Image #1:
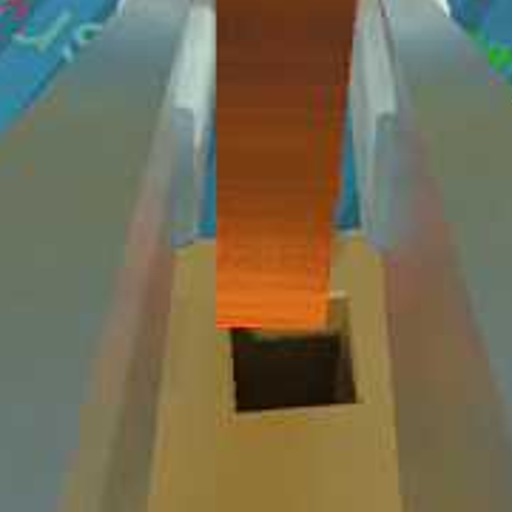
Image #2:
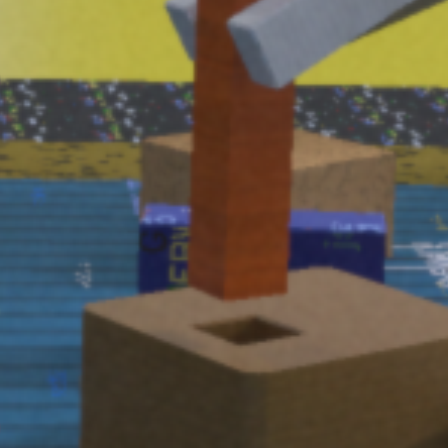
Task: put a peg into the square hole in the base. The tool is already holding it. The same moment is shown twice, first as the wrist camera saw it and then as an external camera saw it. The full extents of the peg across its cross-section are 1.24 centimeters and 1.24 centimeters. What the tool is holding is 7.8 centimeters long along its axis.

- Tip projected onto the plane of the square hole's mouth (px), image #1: (269, 318)
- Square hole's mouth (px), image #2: (248, 329)
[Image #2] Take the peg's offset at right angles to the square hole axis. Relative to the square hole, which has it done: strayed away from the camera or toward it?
toward
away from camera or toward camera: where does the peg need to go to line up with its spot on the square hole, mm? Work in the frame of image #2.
away from camera, 4.6 mm
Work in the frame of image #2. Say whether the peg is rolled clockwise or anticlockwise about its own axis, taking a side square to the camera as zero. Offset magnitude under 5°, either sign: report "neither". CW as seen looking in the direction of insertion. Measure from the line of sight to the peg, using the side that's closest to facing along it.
Anticlockwise
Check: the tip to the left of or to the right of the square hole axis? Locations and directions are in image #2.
Left
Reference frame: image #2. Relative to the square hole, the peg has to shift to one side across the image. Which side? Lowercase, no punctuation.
right
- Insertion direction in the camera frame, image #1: [-0.09, 0.68, 0.73]
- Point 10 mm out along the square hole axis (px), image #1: (295, 306)
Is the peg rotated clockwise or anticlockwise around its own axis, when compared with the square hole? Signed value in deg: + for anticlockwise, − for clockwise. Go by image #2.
-5.9
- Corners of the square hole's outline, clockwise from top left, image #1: (228, 303), (344, 294), (357, 400), (236, 410)
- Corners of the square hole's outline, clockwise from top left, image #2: (191, 326), (256, 314), (305, 333), (240, 344)
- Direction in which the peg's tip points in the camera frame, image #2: [-0.08, 0.97, 0.21]
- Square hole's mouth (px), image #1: (291, 350)
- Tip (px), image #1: (271, 280)
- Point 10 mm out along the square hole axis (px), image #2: (250, 274)
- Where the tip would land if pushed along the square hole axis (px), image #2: (235, 336)
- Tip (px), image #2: (236, 289)
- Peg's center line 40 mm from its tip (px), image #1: (282, 61)
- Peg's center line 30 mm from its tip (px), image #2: (243, 119)
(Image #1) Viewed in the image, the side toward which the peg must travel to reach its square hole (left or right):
Right
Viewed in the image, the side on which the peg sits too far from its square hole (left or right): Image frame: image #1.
Left
